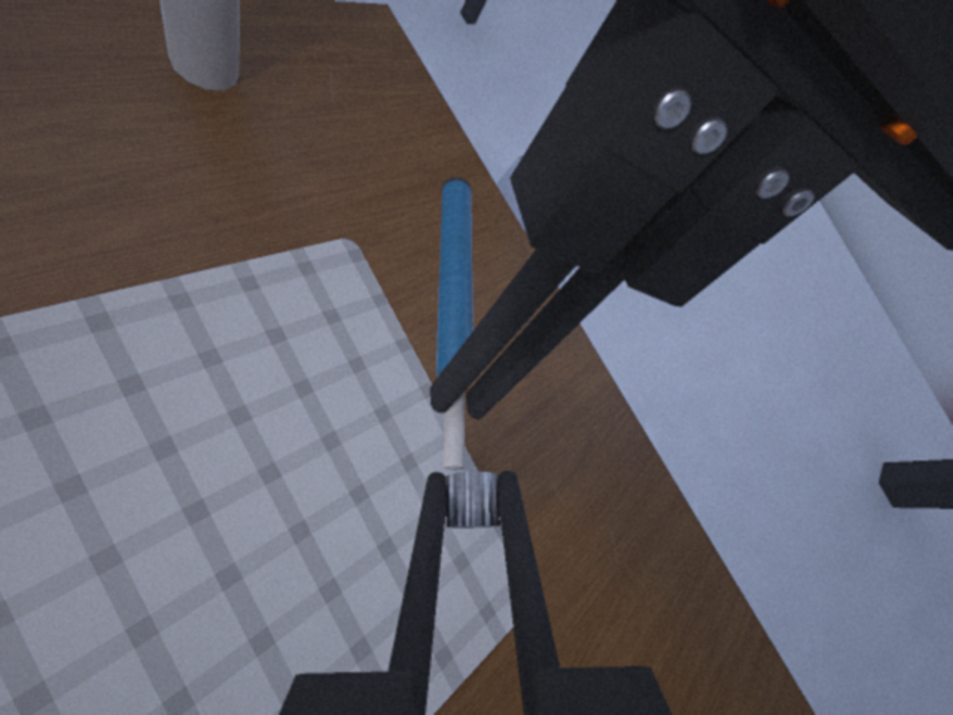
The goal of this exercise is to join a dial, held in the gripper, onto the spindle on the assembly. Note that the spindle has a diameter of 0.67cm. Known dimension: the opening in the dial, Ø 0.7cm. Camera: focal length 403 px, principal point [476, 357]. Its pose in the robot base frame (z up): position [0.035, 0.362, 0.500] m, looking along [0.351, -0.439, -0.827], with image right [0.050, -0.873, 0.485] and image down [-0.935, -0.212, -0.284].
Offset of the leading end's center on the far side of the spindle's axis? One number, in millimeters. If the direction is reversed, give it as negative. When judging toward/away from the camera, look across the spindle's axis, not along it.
0.1
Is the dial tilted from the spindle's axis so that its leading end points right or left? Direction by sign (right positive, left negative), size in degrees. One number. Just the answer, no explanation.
0
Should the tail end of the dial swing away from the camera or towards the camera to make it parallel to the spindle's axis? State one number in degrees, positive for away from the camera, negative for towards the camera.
-2
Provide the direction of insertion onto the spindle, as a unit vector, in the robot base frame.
[0.99, 0.00, -0.13]
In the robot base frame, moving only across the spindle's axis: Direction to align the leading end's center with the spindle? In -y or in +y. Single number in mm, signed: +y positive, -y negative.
5.0
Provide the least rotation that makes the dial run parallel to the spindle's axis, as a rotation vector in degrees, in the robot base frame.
[0, 2, -1]
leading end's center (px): [472, 475]
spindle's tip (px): [453, 468]
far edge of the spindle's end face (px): [454, 470]
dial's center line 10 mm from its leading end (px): [472, 510]
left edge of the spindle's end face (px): [442, 468]
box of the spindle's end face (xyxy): [442, 465, 464, 470]
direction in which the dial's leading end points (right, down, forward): [-0.02, -0.91, 0.42]
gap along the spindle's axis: 2.4 mm
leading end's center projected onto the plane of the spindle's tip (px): [472, 468]
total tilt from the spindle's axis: 2°
